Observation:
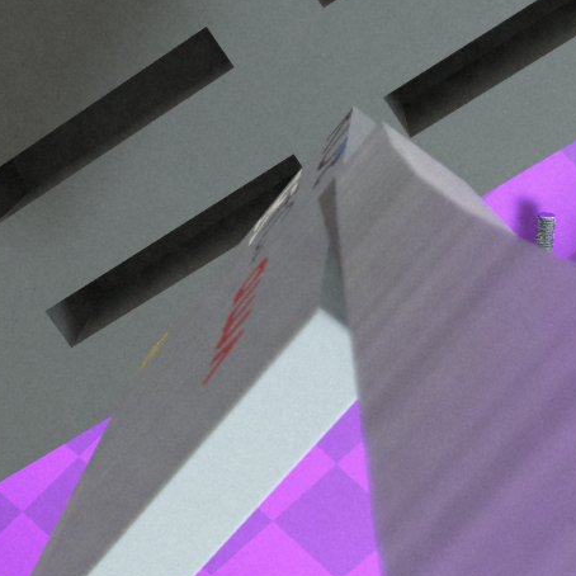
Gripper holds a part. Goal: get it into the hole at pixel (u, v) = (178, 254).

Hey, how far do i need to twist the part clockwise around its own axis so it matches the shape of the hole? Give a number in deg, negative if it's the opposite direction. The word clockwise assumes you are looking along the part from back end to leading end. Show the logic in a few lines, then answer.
Across its leading end, its midline runs from (238, 244) to (276, 273)
Matched to the hole, that would run from (244, 239) to (271, 278)
So it's rolled about 19° counterclockwise
Answer: 19
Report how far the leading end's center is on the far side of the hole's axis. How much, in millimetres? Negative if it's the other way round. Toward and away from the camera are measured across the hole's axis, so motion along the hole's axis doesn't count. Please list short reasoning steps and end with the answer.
Leading end at (257, 258), hole at (178, 254)
Gap along the axis ≈ 23.3 mm
Pushed straight in, it lands at (272, 197)
Its miss has a component of 85.5 px to the near side
Scale that way ≈ 7.12 px/mm
Offset = 85.5 / 7.12 = 12.0 mm
Answer: -12.0
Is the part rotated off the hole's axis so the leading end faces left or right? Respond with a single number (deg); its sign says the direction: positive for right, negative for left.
2
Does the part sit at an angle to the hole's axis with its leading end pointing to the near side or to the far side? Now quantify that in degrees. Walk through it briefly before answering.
Leading end at (257, 258)
50 mm back along its center line: (158, 544)
If it were straight, that would be at (191, 530)
The difference has a component of 25.5 px to the far side
At about 13.76 px/mm, that's 25.5 / 13.76 = 1.9 mm
Its back end leans asin(1.9 / 50) = 2° that way, so its leading end points to the near side
Answer: Near side, 2 deg
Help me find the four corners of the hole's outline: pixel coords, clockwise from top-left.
(44, 311), (293, 153), (320, 193), (71, 347)
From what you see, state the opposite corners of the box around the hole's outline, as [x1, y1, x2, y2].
[44, 153, 320, 347]
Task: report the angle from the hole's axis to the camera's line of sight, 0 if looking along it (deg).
22 deg
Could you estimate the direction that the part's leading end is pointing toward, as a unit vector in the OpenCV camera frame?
[0.17, -0.23, 0.96]
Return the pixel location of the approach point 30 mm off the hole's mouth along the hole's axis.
(134, 349)
